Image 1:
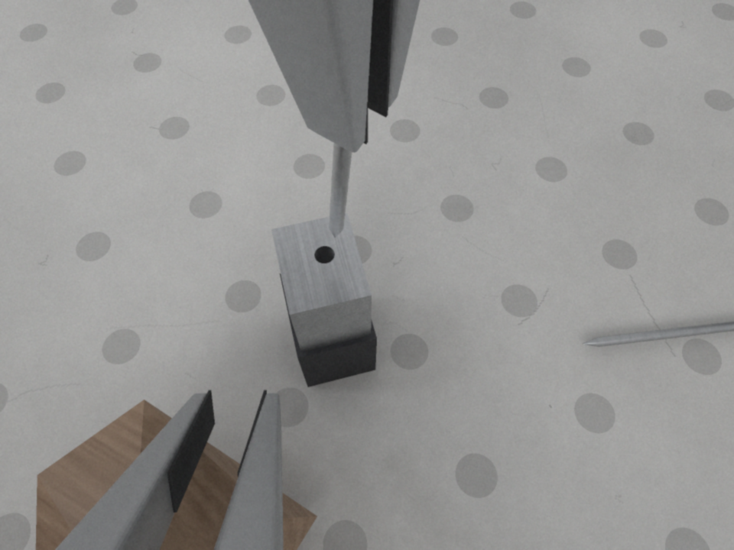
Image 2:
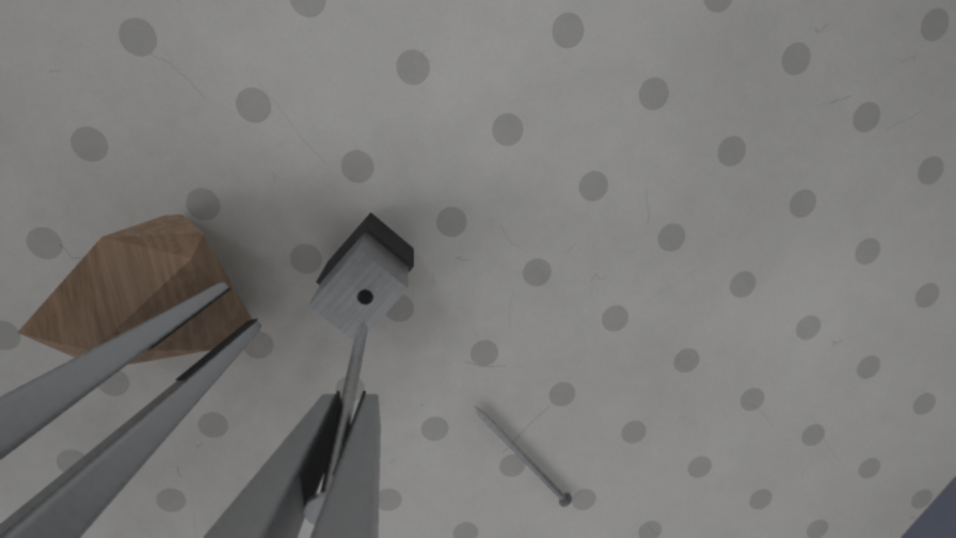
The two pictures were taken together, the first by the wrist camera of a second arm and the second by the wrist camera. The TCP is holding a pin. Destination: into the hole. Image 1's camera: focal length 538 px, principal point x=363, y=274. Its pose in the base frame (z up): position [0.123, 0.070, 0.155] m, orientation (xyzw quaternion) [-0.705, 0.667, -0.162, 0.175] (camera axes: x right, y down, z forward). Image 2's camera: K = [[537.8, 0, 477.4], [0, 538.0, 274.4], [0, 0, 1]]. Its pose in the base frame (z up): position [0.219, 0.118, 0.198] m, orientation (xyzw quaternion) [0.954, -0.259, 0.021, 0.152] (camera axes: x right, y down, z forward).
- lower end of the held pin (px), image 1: x=335, y=236
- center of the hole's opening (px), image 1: x=324, y=254
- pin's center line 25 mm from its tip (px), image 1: x=341, y=167
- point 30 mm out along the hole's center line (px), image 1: x=312, y=169
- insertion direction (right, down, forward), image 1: [0.01, 0.46, 0.89]
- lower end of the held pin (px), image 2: x=363, y=321
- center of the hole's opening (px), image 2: x=365, y=297
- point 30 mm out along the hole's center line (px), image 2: x=354, y=338
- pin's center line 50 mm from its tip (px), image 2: x=337, y=450
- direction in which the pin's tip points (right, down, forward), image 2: [-0.10, -0.39, 0.91]
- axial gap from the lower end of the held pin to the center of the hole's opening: 10.3 mm
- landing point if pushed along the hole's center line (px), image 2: x=366, y=308
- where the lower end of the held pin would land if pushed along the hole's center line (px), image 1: x=337, y=261
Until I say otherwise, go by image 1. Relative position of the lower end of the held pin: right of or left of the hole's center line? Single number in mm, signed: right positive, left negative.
2.8
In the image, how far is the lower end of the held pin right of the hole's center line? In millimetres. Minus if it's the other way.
2.8
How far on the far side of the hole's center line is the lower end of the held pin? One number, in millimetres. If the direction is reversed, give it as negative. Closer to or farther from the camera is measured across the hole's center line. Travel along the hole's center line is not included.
-2.0
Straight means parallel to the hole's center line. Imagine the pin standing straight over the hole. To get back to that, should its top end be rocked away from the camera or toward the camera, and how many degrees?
Away from the camera, 5 degrees.
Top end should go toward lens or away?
away
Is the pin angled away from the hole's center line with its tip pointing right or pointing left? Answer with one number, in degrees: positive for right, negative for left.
-5
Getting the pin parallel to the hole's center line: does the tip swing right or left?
right
